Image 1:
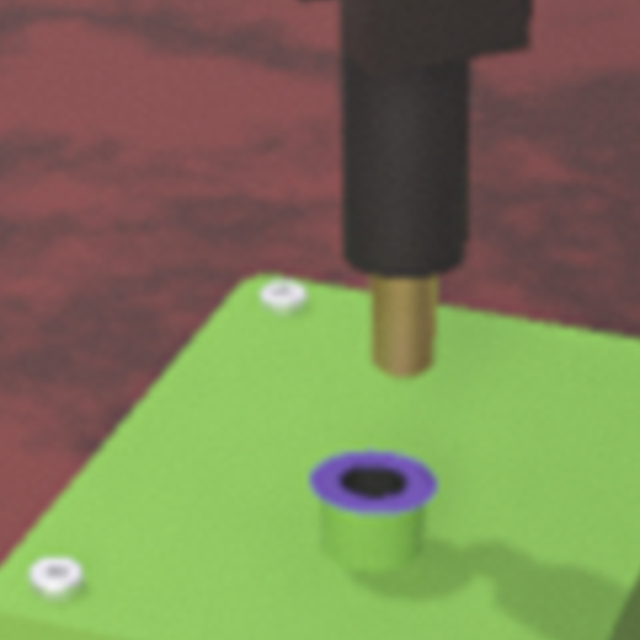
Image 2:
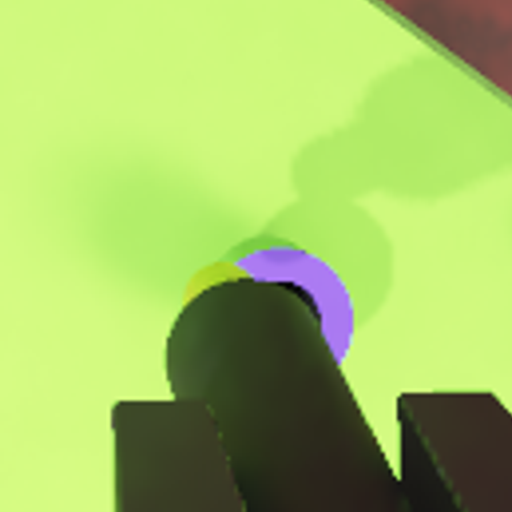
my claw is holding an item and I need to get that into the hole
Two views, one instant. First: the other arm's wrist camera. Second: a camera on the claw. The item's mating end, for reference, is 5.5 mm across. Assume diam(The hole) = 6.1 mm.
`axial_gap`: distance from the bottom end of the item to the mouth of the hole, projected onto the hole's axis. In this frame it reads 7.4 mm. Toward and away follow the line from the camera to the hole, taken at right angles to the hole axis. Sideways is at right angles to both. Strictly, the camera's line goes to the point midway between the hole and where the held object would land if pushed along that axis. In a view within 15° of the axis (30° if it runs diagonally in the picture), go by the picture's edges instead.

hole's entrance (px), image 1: (373, 482)
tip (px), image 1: (403, 368)
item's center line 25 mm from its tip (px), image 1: (405, 95)
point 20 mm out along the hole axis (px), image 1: (383, 267)
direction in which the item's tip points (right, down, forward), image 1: [0.03, 0.86, 0.51]
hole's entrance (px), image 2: (280, 321)
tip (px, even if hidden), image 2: (220, 296)
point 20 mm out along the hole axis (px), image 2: (335, 426)
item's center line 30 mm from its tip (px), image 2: (299, 491)
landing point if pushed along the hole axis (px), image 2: (205, 263)
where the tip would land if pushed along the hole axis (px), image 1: (399, 444)

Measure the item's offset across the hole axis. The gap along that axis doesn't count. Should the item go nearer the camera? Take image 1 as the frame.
Yes

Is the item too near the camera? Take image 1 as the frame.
No

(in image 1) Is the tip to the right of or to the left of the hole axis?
right

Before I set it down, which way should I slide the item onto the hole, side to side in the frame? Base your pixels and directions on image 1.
Left
